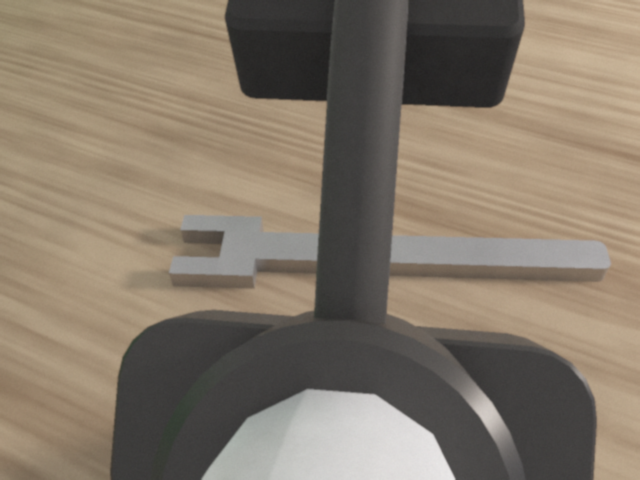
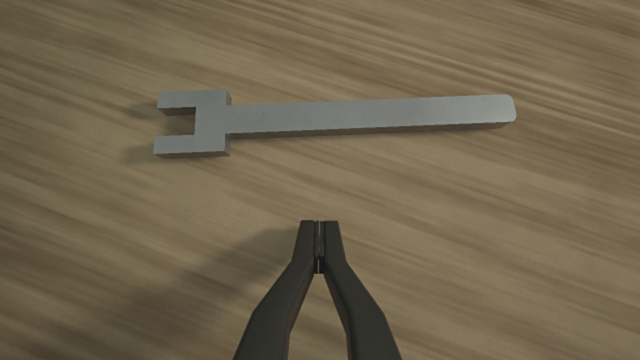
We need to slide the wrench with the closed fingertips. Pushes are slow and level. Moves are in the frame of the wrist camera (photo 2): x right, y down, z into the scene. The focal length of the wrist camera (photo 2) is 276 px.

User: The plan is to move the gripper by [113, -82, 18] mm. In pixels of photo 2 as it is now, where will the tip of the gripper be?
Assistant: [510, 85]

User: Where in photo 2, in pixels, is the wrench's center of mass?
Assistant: [320, 119]

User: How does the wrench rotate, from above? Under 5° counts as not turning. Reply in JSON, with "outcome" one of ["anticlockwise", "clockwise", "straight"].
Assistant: {"outcome": "anticlockwise"}

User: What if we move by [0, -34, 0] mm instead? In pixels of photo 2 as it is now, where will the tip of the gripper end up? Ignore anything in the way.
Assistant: [319, 164]

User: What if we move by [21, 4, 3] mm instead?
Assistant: [358, 236]
